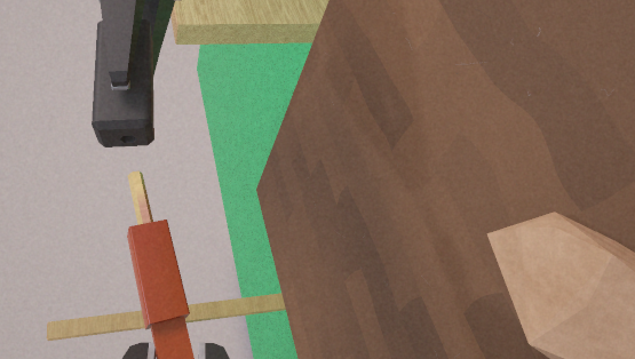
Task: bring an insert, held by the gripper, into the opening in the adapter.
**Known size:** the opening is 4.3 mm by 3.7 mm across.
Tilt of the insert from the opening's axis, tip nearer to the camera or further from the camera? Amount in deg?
further, 2°
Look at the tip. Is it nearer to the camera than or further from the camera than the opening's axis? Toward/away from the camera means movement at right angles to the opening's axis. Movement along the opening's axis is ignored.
further
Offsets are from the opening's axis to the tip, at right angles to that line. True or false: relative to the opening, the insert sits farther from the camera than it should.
True
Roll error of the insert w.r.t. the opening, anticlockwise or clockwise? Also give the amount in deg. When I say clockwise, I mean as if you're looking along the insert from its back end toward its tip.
Hard to tell from this view: probably between 31° clockwise and 5° anticlockwise. I'd look again from closer, or from another side.
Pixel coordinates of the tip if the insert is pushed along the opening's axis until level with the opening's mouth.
(135, 141)
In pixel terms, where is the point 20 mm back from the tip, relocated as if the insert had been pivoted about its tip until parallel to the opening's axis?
(134, 255)
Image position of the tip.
(134, 174)
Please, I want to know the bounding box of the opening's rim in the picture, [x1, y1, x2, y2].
[120, 135, 136, 142]
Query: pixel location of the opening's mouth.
(128, 139)
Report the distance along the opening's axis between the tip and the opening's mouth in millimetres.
9.1 mm
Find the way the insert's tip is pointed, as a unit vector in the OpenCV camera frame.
[-0.27, -0.85, 0.45]
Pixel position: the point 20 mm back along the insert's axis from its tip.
(152, 252)
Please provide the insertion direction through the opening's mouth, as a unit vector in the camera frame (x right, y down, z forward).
[-0.07, -0.88, 0.47]
